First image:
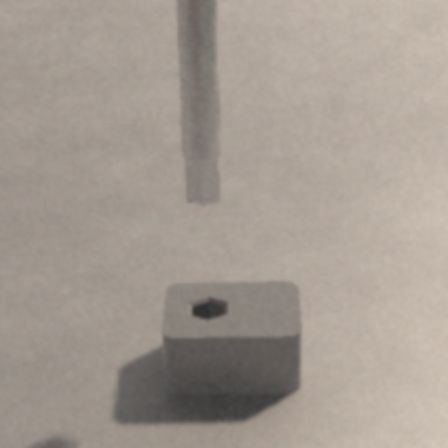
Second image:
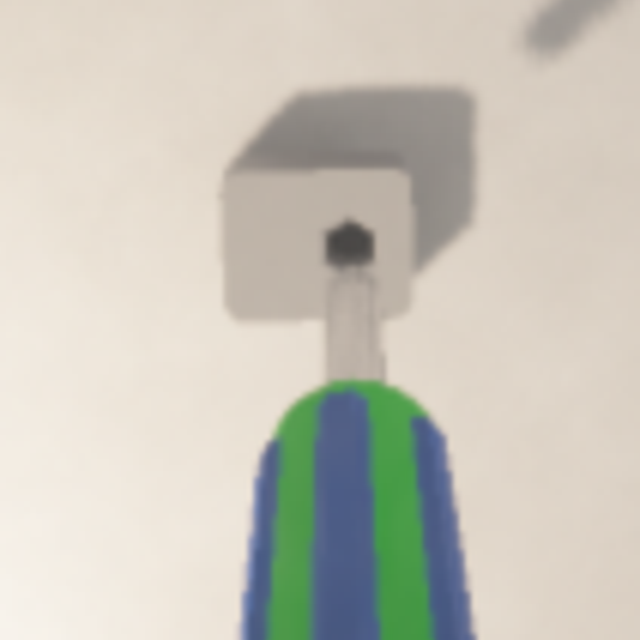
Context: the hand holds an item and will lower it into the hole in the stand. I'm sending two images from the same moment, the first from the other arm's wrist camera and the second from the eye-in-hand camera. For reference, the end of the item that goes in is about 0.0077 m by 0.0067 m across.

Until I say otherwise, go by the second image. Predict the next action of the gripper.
It's lined up and straight, so push it straight in.

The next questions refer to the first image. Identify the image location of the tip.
(203, 199)

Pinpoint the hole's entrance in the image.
(208, 308)

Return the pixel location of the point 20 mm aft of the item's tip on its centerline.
(200, 106)

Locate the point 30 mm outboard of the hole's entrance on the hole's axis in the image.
(203, 179)

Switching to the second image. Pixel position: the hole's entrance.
(350, 246)

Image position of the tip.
(352, 290)

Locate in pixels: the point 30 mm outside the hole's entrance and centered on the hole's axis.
(351, 299)

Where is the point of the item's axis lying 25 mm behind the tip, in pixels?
(353, 341)

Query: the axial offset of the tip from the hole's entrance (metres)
0.0257

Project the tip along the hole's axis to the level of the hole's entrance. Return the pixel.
(351, 246)

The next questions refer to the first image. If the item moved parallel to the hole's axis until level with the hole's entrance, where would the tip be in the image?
(207, 308)
